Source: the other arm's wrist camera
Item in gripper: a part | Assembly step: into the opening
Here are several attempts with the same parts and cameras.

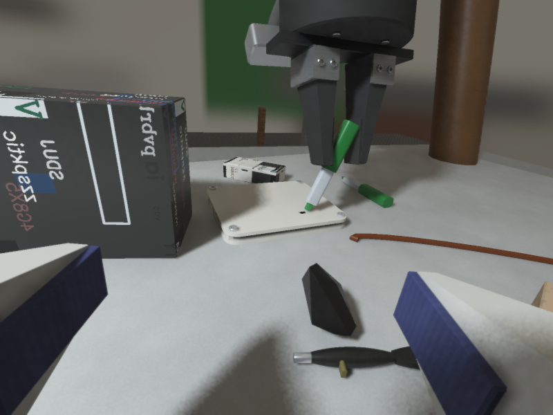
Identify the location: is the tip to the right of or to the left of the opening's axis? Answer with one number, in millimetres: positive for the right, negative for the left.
+3.2
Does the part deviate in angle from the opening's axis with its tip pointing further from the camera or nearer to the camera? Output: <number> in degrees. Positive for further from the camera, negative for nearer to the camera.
-12.3
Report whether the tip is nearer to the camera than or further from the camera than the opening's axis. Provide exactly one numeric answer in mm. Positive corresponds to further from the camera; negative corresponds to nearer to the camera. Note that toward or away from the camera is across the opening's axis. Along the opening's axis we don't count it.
+2.2
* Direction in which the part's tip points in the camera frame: [-0.42, 0.87, 0.24]

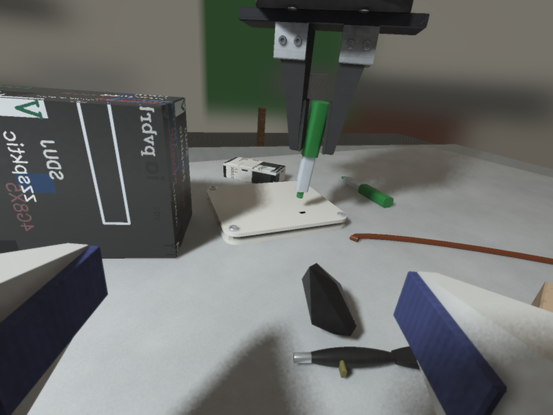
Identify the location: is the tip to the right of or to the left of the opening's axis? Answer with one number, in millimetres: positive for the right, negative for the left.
-3.2
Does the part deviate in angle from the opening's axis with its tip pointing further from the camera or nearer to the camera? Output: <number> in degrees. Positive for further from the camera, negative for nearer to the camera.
+4.4
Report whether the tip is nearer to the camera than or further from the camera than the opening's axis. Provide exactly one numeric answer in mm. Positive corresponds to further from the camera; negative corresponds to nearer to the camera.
+5.3
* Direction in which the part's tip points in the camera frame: [-0.15, 0.85, 0.50]

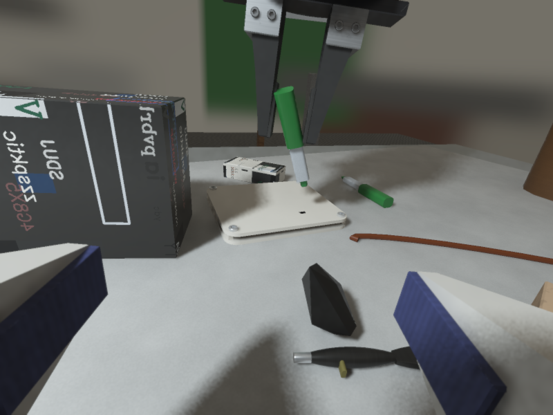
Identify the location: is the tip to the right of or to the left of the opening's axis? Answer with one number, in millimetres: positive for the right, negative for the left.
-1.1
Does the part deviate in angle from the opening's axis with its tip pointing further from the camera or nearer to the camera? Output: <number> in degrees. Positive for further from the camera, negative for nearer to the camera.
+17.5
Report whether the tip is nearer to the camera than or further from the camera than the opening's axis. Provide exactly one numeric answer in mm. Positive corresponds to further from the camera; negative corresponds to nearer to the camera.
+3.1
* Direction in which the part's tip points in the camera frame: [0.23, 0.74, 0.63]

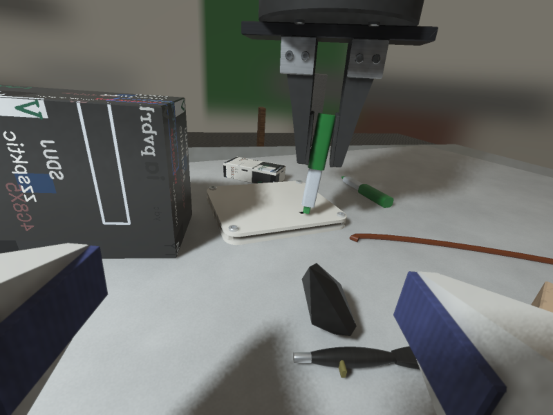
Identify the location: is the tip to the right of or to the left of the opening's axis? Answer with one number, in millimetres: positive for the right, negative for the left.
+2.6
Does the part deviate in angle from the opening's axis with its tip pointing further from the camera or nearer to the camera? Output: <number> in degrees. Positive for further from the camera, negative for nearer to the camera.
-3.4
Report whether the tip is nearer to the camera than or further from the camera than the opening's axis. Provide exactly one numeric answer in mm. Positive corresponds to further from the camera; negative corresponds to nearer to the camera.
-4.7
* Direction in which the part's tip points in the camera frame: [-0.15, 0.91, 0.38]
